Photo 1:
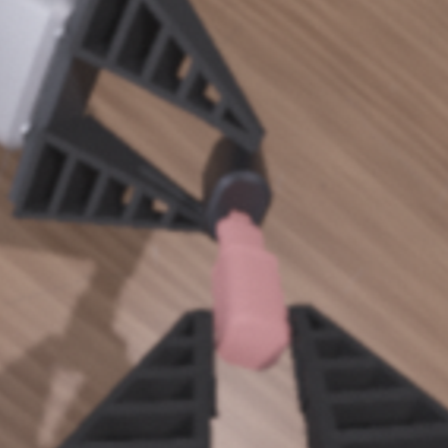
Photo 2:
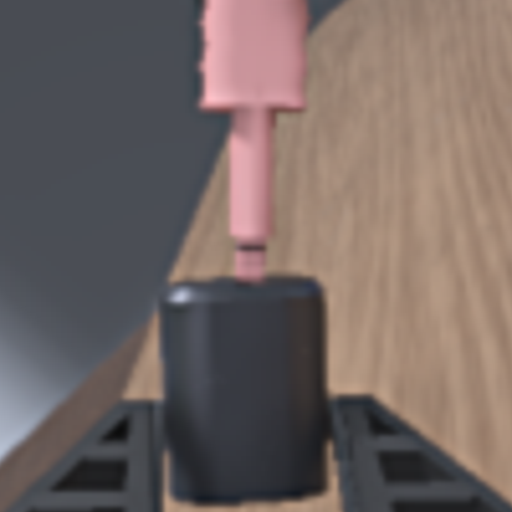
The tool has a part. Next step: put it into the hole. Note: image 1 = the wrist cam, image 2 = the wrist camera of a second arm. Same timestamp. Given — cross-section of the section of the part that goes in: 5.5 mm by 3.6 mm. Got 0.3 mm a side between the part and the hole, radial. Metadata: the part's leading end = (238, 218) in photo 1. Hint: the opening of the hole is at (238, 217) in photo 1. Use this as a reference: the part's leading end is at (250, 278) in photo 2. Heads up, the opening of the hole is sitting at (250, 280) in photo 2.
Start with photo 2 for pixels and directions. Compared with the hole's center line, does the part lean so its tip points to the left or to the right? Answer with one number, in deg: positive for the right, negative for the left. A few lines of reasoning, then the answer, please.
Tip at (250, 278)
30 mm back along its center line: (254, 66)
If it were straight, that would be at (240, 65)
The difference has a component of 13.7 px to the right
At about 7.16 px/mm, that's 13.7 / 7.16 = 1.9 mm
Its rear end leans asin(1.9 / 30) = 4° that way, so its tip points to the left
Final answer: -4

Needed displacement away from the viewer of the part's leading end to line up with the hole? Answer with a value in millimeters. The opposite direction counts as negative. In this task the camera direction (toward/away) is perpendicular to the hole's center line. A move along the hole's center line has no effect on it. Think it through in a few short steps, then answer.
Photo 2: tip at (250, 278), hole at (250, 280)
Photo 1: tip at (238, 218), hole at (238, 217)
Let g be the gap along the axis, d the offset away from photo 2's camera, and s the offset to the right in photo 2
s ≈ 0.0 mm
In photo 2 it looks 0.3 mm out along the axis: 0.99 g + 0.11 d = 0.3
In photo 1 it looks 0.0 mm across the axis (right is positive): 0.83 d - 0.56 s = 0.0
Solving: g = 0.3 mm, d = 0.0 mm
Final answer: 0.0

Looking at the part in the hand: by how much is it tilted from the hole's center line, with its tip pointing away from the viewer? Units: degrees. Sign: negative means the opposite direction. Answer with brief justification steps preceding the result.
If it were straight, the part would be seen about 84° from end-on
It's seen about 86° from end-on
Its rear end leans 86 - 84 = 2° away from the viewer, so its tip points toward the viewer
Final answer: -2
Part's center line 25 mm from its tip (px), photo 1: (244, 273)
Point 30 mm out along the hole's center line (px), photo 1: (245, 277)
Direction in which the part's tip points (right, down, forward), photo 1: [-0.03, -0.64, 0.77]
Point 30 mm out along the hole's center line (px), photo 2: (240, 67)
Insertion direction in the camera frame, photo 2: [0.05, 0.98, 0.21]
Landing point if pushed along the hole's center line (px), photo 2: (250, 280)
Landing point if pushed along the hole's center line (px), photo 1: (238, 218)

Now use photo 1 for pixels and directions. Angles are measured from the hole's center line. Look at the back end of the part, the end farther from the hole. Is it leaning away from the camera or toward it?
Away

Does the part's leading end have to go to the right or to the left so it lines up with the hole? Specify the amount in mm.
0.0 mm
